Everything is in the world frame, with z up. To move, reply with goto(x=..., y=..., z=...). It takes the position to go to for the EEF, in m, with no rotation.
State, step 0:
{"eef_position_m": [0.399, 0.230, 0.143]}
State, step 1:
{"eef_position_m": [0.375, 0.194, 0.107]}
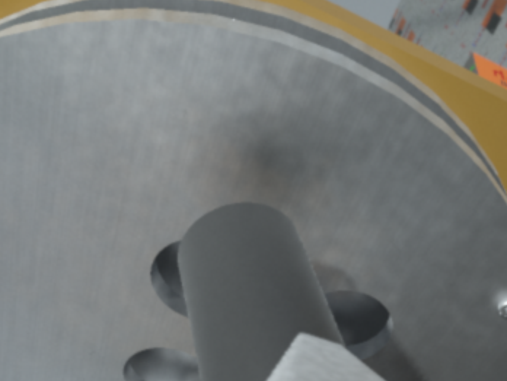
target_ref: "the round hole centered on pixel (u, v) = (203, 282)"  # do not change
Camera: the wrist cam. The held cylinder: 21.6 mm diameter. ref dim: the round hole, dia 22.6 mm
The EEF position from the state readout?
[0.375, 0.194, 0.107]

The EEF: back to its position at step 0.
goto(x=0.399, y=0.230, z=0.143)
